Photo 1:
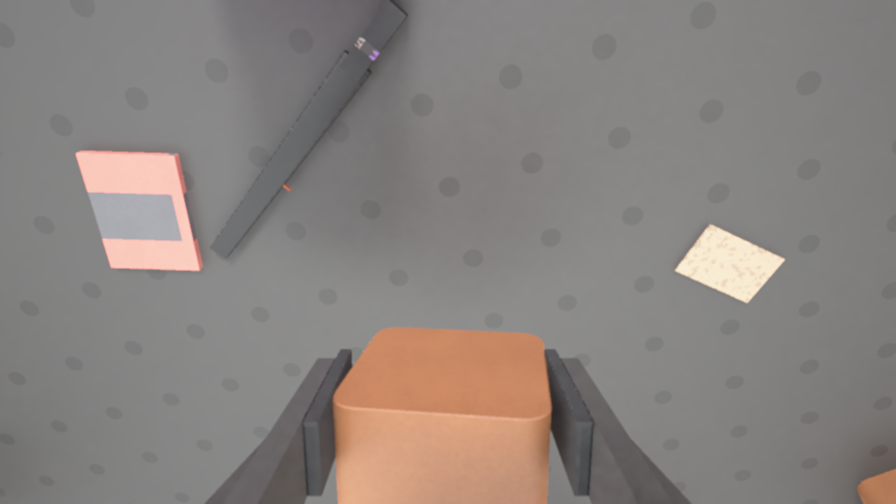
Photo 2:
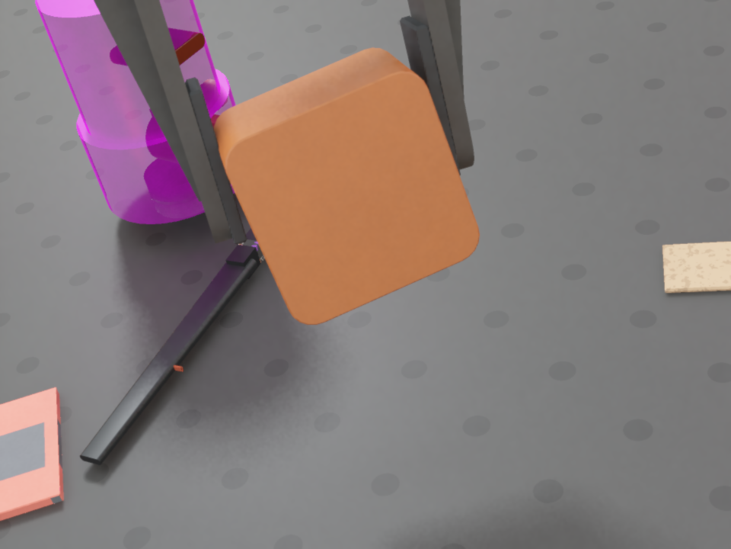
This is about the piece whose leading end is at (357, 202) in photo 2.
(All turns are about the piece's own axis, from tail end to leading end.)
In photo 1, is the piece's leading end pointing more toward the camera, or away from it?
Away
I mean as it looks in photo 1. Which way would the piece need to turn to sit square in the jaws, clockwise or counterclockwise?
Counterclockwise
